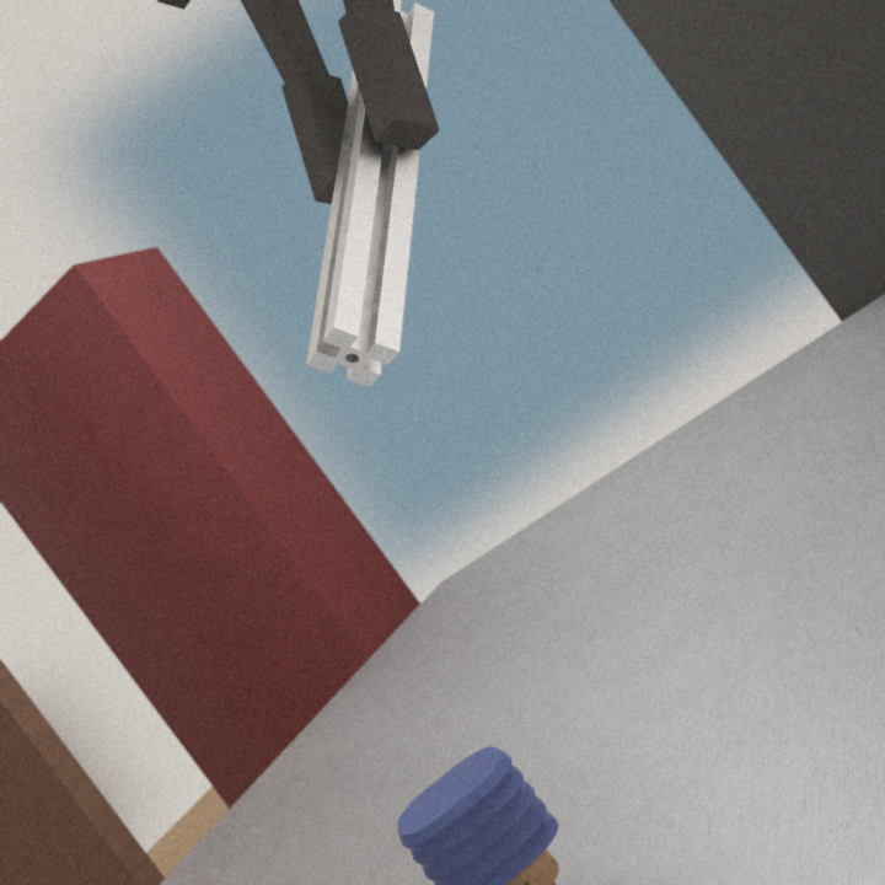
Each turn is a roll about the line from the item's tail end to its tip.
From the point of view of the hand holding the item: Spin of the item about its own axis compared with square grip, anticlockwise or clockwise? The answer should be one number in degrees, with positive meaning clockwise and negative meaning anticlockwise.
11
